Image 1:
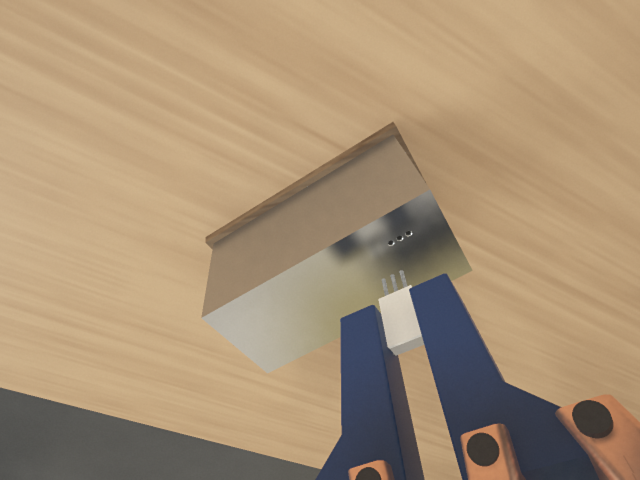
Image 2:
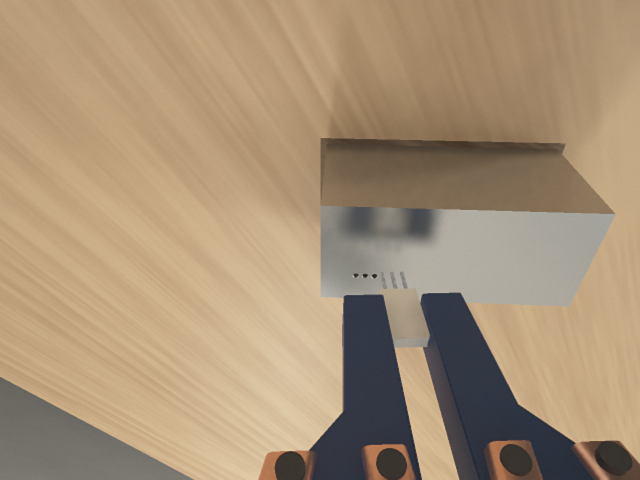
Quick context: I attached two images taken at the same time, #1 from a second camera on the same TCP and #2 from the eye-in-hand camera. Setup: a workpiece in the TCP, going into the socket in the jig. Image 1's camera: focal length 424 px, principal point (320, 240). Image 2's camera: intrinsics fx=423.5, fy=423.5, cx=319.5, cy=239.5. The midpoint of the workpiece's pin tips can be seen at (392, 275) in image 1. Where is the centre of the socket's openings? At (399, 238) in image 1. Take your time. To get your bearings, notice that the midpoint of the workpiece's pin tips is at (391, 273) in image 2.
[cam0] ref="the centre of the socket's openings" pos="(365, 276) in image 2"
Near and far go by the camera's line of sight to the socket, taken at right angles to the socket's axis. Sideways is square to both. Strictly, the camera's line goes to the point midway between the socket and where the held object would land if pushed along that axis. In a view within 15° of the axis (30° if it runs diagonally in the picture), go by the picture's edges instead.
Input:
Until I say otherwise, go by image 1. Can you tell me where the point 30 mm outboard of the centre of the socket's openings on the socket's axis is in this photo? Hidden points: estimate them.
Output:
(439, 325)

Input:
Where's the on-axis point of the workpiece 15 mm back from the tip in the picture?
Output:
(403, 320)

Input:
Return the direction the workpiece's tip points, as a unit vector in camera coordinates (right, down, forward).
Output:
[-0.03, -0.61, 0.79]

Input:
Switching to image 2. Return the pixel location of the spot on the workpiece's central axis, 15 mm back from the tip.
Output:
(402, 317)

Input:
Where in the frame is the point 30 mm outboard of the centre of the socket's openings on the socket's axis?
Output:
(369, 369)

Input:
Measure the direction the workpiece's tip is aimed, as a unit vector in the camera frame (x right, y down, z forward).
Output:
[-0.03, -0.61, 0.79]

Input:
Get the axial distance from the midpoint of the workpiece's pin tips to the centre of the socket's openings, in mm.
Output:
4.9

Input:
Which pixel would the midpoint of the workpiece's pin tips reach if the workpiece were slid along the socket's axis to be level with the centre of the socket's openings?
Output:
(390, 260)

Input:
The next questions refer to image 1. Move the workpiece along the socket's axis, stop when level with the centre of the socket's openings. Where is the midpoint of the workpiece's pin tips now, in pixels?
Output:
(387, 263)

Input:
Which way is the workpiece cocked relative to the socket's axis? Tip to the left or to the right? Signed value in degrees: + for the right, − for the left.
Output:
5

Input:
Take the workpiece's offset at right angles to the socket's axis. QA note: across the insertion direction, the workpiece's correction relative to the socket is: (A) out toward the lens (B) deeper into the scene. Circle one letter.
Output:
A

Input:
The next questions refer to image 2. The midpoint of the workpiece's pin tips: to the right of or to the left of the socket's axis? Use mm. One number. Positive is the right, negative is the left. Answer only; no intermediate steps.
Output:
7.0

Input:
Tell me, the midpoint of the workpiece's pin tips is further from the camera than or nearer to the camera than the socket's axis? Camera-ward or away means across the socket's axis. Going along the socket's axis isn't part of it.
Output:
Nearer

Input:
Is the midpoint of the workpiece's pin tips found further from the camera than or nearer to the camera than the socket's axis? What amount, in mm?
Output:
4.7 mm nearer
